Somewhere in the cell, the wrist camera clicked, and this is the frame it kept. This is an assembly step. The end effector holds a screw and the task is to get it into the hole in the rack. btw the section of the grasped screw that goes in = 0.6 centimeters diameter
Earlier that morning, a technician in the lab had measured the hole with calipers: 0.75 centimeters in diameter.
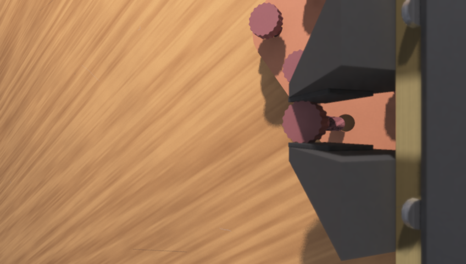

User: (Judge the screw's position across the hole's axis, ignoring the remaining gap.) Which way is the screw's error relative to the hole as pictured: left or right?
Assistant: Left

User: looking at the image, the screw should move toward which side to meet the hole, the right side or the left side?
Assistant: the right side

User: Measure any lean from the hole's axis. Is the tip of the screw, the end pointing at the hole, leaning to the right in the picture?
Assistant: Yes

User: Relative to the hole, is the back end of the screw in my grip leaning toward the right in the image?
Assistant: No

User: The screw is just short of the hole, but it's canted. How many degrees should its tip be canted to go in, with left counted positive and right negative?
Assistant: +11.3°
